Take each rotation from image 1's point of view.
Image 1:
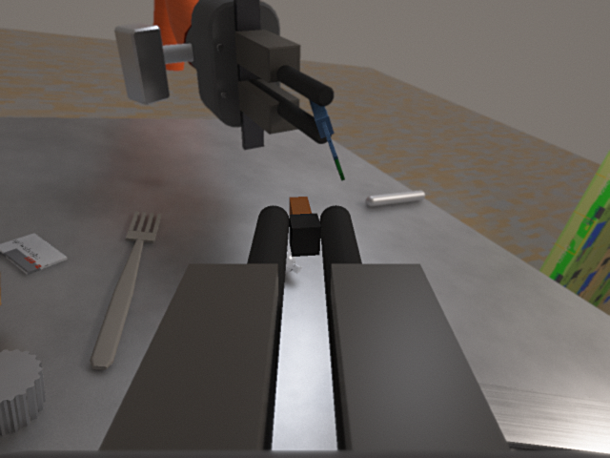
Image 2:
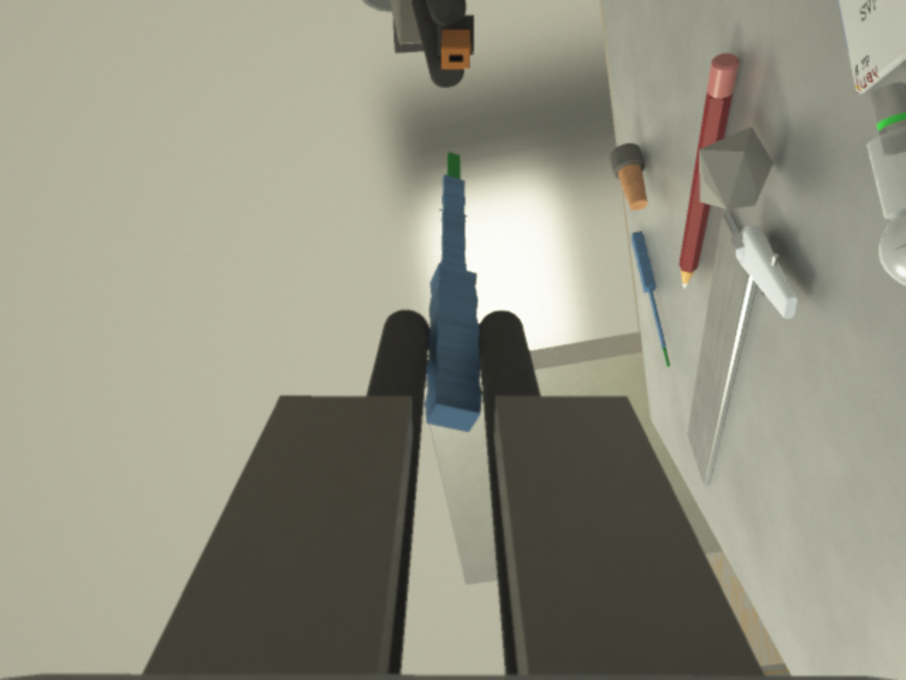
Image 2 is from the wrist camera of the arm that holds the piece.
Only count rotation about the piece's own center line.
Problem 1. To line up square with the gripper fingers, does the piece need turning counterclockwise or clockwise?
clockwise
